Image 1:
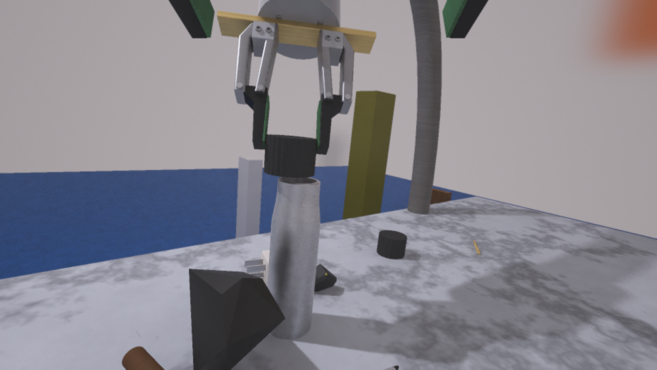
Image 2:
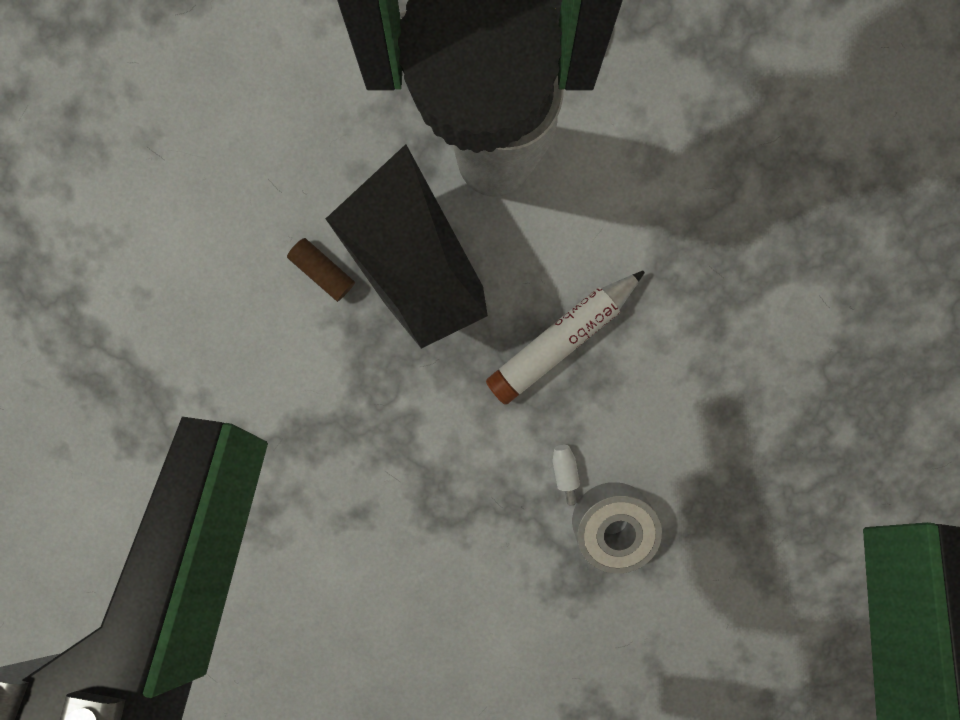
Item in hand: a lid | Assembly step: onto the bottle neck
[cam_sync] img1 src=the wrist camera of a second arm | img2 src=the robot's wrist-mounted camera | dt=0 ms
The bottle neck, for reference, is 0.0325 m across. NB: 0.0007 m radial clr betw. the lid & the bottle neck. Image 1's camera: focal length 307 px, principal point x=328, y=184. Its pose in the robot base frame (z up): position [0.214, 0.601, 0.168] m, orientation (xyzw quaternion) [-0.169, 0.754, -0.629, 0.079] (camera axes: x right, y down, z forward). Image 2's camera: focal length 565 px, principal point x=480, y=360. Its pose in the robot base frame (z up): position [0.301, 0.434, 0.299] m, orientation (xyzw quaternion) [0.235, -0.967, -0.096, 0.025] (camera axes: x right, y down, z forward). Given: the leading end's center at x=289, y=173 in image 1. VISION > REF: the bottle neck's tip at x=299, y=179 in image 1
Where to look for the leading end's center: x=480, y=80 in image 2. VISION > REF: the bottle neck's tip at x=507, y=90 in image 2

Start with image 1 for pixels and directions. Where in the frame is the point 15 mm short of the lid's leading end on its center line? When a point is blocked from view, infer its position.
x=290, y=153
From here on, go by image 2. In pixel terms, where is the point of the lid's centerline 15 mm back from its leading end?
x=480, y=63
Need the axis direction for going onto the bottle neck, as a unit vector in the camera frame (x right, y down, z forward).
[0.00, -0.20, 0.98]
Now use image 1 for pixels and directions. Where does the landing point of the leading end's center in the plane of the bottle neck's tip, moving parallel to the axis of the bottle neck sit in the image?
x=288, y=178
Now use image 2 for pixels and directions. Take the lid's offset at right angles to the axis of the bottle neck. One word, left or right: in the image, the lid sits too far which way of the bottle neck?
left
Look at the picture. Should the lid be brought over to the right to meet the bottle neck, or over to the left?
right
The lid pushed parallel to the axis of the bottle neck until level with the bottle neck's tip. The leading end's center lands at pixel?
x=480, y=85
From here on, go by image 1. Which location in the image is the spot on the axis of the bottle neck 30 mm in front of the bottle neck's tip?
x=302, y=140
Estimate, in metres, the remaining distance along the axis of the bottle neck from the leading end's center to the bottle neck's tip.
0.0044 m
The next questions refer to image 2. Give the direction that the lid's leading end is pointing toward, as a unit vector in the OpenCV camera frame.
[0.00, -0.19, 0.98]
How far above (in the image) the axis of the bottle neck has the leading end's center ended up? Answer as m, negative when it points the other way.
0.0013
